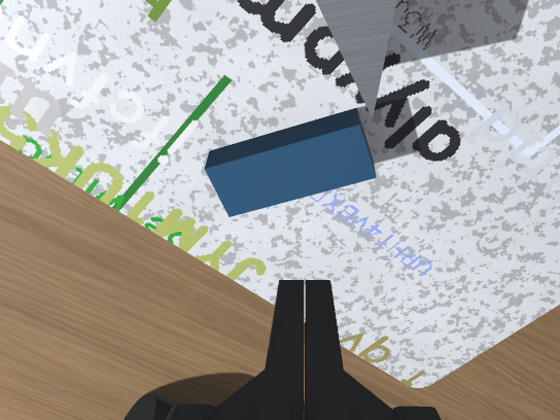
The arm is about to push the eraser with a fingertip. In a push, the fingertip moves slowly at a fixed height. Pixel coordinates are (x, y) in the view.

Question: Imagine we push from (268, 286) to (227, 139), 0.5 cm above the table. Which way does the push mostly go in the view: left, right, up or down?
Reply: up

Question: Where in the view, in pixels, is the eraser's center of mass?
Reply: (291, 164)

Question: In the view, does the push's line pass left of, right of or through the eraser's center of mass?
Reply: Left of it

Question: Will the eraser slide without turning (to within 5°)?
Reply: No
